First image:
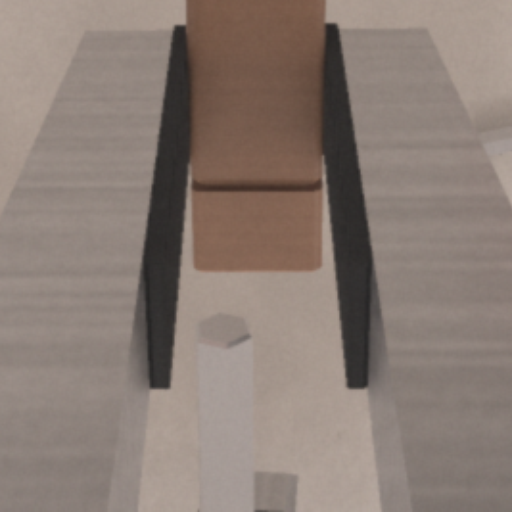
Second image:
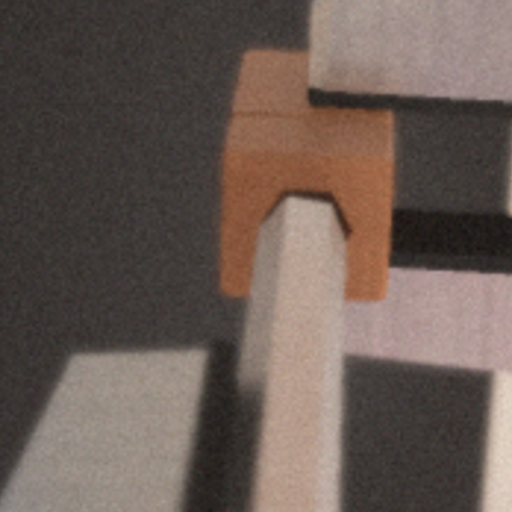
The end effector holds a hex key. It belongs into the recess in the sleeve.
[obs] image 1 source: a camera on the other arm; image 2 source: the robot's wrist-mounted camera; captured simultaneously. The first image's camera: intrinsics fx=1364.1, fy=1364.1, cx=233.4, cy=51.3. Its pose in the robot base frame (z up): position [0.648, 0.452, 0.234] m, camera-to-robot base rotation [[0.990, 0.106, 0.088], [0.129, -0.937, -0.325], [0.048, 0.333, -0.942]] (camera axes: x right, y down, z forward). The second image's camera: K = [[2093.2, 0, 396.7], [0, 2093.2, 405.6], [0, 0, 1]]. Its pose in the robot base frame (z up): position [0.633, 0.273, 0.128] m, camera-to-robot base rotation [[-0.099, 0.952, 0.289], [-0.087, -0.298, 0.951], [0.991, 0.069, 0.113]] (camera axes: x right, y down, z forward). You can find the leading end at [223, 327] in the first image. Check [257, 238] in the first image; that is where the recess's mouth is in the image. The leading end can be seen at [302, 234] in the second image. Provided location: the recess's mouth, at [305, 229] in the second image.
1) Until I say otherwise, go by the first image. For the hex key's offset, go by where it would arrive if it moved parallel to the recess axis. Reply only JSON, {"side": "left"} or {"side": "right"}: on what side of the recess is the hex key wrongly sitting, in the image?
{"side": "left"}

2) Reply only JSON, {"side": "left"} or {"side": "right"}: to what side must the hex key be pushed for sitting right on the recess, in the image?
{"side": "right"}

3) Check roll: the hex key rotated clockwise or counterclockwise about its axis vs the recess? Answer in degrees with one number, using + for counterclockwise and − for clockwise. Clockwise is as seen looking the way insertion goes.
-8.7

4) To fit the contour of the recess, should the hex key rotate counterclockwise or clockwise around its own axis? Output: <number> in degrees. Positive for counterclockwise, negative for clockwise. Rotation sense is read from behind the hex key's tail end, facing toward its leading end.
8.7

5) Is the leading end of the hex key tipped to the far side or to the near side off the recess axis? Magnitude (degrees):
0.0°
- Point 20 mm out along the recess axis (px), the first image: [258, 441]
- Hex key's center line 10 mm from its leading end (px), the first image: [225, 426]
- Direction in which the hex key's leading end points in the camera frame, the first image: [-0.01, -0.92, -0.39]
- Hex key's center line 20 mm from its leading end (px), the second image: [291, 375]
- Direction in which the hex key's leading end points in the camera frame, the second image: [-0.01, -0.43, 0.90]
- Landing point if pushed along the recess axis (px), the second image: [306, 186]
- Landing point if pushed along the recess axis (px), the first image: [221, 238]
